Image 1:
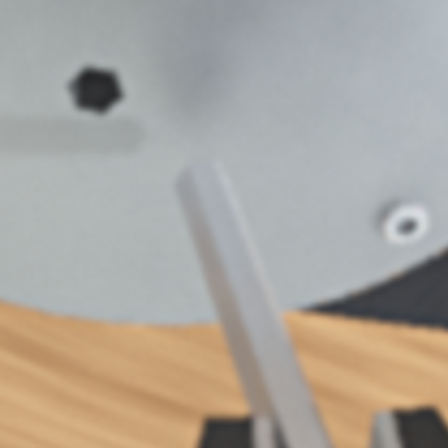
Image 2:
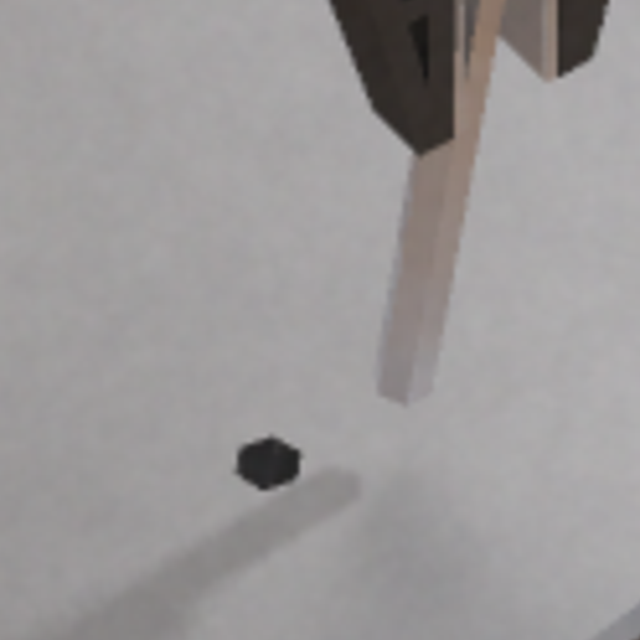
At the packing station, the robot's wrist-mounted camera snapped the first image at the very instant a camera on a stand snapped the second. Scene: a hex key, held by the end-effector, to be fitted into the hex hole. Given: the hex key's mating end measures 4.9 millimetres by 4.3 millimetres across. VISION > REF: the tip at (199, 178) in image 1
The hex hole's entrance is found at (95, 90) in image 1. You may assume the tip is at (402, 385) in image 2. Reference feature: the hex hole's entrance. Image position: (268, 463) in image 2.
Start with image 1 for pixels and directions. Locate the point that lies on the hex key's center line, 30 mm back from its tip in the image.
(285, 413)

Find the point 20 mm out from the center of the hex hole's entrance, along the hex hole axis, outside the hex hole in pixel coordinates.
(87, 209)

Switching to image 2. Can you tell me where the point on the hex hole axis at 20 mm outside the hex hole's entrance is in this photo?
(254, 296)

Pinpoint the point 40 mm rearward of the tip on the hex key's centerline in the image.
(470, 7)

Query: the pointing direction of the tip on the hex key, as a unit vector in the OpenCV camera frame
[-0.19, 0.54, 0.82]

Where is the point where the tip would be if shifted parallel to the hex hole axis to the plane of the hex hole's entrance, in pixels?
(405, 447)

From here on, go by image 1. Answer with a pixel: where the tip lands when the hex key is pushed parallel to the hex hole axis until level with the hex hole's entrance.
(196, 137)

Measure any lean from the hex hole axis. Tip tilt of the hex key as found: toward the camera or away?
As found, the tip is tilted 2.7° toward the camera.

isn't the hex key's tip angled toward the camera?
yes

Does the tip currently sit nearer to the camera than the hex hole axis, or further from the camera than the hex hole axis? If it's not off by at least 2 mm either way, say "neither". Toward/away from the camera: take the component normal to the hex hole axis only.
Further

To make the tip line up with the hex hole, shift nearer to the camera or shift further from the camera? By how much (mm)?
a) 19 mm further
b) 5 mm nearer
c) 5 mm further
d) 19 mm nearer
b

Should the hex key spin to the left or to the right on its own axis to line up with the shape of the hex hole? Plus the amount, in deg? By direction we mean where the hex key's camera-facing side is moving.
Right, 13.8°
